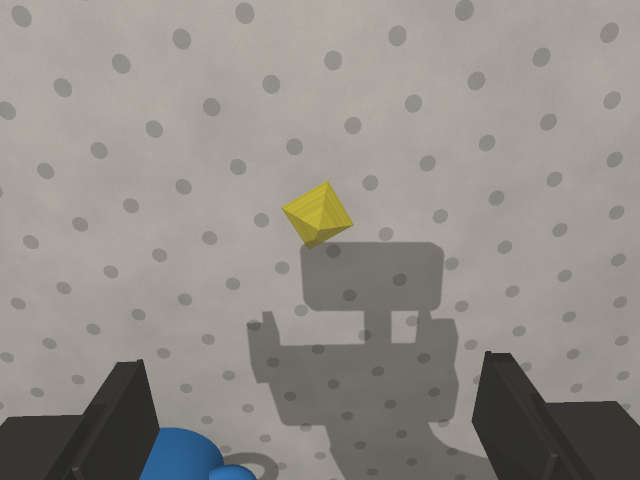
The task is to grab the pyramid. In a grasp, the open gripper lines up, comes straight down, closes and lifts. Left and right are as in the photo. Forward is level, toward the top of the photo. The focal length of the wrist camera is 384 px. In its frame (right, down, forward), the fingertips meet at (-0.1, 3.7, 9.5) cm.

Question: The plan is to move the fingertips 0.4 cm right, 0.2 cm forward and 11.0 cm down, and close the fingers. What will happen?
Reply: It slips out of the fingers as they lift.
